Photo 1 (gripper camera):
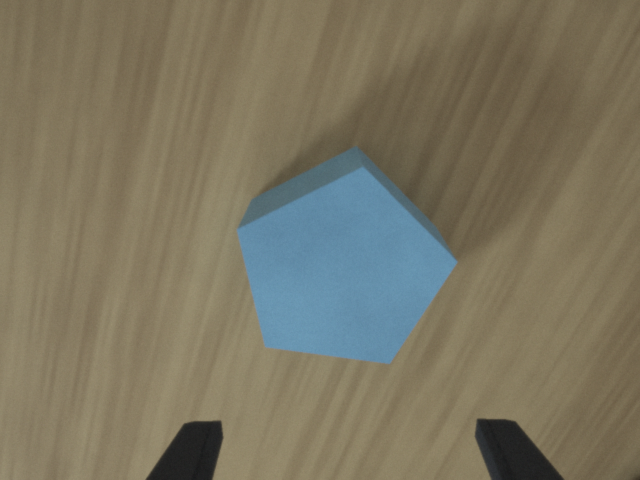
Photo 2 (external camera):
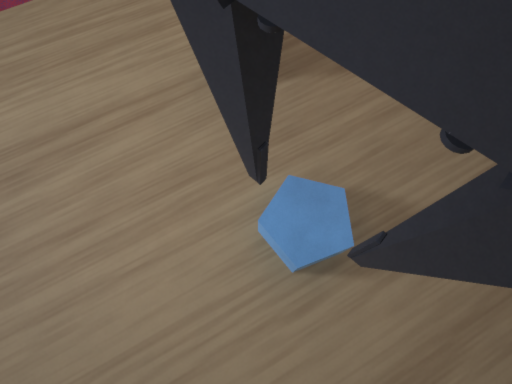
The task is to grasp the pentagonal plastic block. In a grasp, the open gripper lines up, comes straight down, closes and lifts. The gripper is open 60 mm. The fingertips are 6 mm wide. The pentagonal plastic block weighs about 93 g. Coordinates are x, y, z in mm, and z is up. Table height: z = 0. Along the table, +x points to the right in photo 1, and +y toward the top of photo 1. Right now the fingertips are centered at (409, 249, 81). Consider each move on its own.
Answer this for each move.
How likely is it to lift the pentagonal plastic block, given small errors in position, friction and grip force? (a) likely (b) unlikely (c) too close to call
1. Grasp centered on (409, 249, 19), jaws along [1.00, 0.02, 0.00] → a
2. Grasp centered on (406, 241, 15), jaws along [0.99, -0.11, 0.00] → a
